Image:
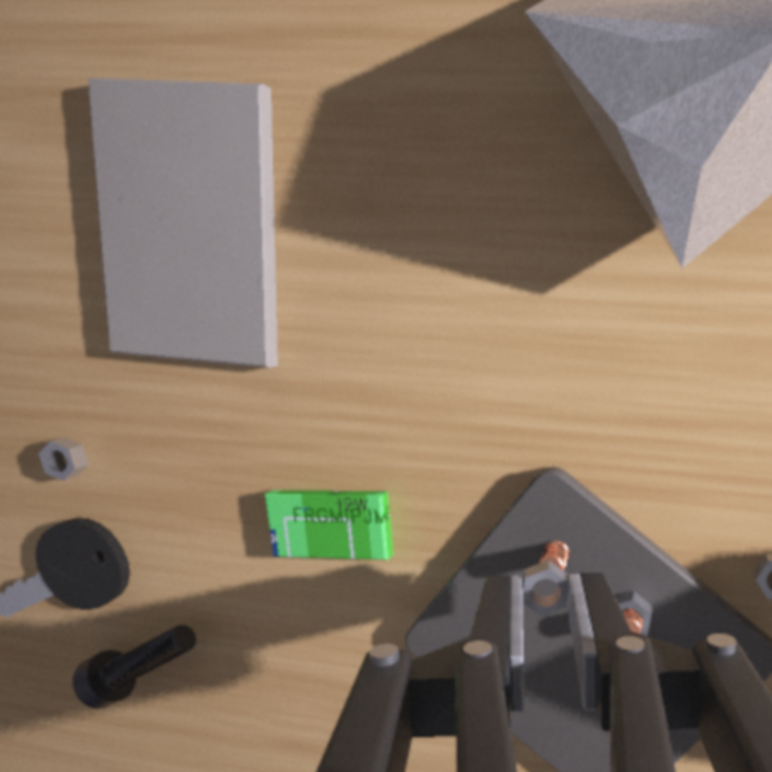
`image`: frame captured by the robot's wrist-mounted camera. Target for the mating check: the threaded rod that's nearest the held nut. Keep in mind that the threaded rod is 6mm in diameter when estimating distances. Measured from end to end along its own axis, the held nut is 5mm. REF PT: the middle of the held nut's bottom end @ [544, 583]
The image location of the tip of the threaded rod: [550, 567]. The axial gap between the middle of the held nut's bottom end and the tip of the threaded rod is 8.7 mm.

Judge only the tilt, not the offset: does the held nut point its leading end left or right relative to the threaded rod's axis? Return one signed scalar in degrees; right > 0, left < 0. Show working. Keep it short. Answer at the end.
Leading end at [544, 583]
10 mm back along its center line: [546, 602]
If it were straight, that would be at [537, 603]
The difference has a component of 8.9 px right
At about 4.88 px/mm, that's 8.9 / 4.88 = 1.8 mm
Its rear end leans asin(1.8 / 10) = 10° that way, so its leading end points left
So: -10
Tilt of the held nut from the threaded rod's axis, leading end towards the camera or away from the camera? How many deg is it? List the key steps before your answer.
Leading end at [544, 583]
10 mm back along its center line: [546, 602]
If it were straight, that would be at [537, 603]
The difference has a component of 3.5 px towards the camera
At about 4.41 px/mm, that's 3.5 / 4.41 = 0.8 mm
Its rear end leans asin(0.8 / 10) = 5° that way, so its leading end points away from the camera
So: away, 5°
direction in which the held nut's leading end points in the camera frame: [-0.04, -0.22, 0.97]
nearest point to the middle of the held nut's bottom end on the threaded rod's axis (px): [544, 582]
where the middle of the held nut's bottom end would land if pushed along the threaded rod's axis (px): [550, 567]
